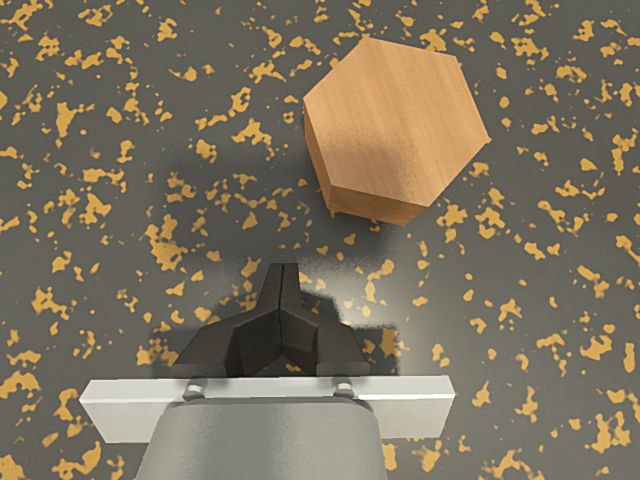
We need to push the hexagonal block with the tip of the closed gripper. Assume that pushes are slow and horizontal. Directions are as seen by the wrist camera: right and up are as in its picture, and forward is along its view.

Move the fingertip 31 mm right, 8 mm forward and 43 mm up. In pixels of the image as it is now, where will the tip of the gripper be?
(366, 173)

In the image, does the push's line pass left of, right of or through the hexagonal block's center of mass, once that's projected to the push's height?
Through it

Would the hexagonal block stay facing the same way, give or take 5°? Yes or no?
Yes

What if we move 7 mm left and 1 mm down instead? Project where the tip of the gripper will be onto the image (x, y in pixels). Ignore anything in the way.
(265, 288)

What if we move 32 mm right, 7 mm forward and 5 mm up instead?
(370, 271)

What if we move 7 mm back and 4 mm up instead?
(283, 277)
